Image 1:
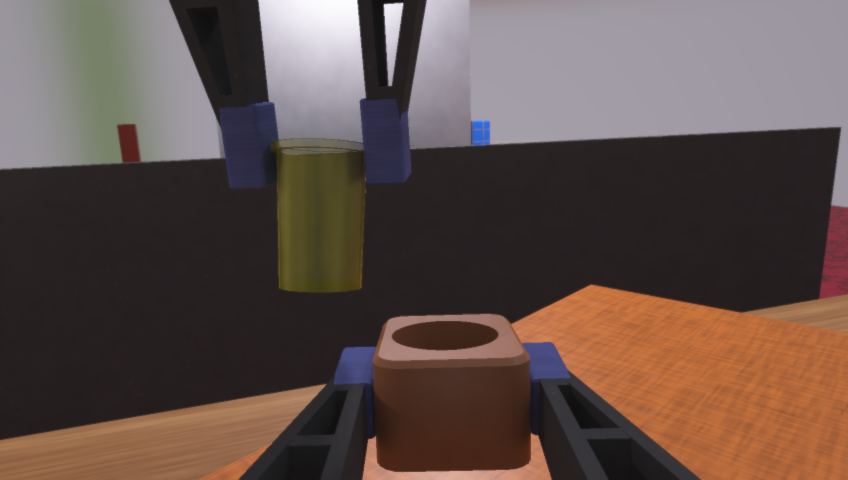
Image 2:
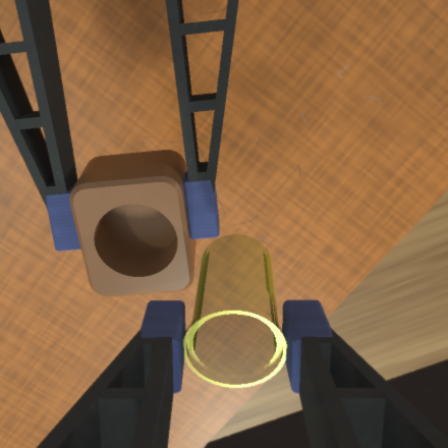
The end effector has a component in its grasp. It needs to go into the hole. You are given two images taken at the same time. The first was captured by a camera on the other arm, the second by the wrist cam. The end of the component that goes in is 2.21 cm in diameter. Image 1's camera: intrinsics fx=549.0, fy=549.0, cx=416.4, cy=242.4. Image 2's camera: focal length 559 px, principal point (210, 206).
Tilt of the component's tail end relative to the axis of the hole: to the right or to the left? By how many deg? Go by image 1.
3° right
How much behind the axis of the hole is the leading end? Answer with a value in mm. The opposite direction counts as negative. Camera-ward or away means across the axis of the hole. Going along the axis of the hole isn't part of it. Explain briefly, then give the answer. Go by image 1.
Image 1: leading end at (320, 287), hole at (444, 334)
Image 2: leading end at (236, 263), hole at (135, 241)
Let g be the gap along the axis, d the offset away from image 1's camera, and s the offset to the right in image 1
s ≈ -32.7 mm
In image 1 it looks 13.3 mm out along the axis: 0.96 g + 0.27 d + 0.03 s = 13.3
In image 2 it looks -1.0 mm out along the axis: 0.51 g + 0.77 d + 0.39 s = -1.0
Solving: g = 13.0 mm, d = 6.6 mm
Answer: 6.6
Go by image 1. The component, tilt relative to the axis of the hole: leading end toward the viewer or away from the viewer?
toward
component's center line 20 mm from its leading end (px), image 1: (321, 213)
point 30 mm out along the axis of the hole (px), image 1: (441, 221)
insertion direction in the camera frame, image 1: [0.03, 0.99, 0.11]
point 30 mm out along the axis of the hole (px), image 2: (122, 292)
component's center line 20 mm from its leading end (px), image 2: (235, 304)
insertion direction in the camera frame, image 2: [0.01, -0.44, 0.90]
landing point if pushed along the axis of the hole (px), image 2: (235, 243)
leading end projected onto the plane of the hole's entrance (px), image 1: (323, 333)
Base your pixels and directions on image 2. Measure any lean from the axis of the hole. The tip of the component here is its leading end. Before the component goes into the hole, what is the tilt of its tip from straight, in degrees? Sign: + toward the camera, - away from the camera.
+4°
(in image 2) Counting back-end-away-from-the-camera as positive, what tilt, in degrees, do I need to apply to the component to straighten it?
-4 degrees
